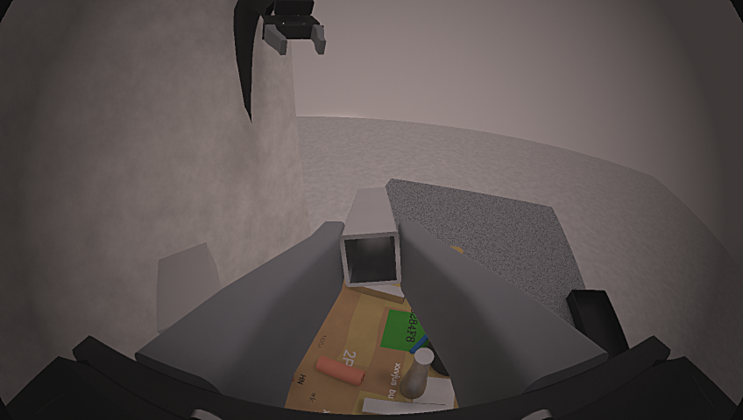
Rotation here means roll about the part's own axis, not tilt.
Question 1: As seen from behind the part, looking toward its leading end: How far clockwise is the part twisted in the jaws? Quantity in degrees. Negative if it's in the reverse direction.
-4.8
